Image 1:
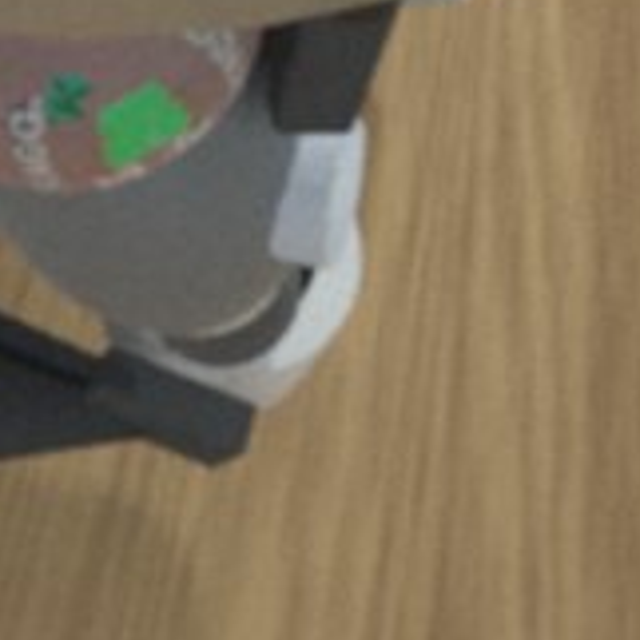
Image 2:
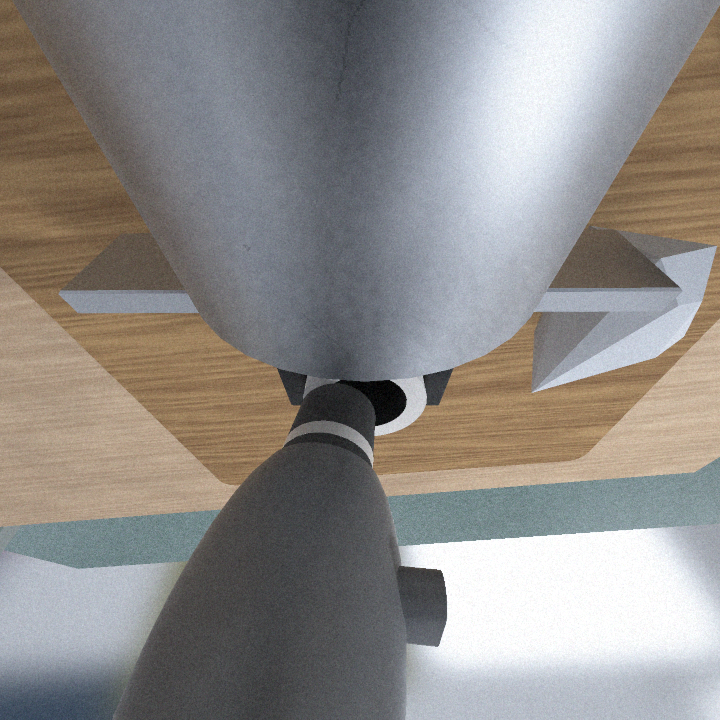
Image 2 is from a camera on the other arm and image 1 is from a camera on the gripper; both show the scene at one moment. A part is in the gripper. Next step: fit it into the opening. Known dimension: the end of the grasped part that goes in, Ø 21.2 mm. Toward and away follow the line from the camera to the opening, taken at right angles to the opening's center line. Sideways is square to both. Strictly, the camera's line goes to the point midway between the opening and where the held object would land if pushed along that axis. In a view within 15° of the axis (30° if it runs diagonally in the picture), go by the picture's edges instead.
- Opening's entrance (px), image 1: [231, 242]
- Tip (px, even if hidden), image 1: [222, 288]
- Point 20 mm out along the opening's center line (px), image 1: [250, 187]
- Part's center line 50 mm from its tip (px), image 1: [137, 126]
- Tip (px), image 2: [338, 413]
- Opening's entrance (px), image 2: [364, 403]
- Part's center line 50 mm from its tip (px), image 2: [281, 655]
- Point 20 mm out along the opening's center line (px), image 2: [364, 470]
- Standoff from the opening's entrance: 3 mm
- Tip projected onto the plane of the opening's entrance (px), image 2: [338, 404]
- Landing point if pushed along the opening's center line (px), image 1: [220, 294]
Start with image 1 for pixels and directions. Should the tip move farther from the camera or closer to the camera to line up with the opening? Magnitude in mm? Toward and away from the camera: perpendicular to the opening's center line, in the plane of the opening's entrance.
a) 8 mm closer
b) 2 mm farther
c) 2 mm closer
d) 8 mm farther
d
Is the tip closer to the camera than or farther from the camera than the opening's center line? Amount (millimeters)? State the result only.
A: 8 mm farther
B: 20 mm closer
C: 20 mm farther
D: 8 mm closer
D
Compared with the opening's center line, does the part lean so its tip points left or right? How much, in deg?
Right, 15 degrees
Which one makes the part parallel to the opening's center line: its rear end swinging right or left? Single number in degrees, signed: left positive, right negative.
-15
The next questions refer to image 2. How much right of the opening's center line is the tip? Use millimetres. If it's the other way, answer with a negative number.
-8
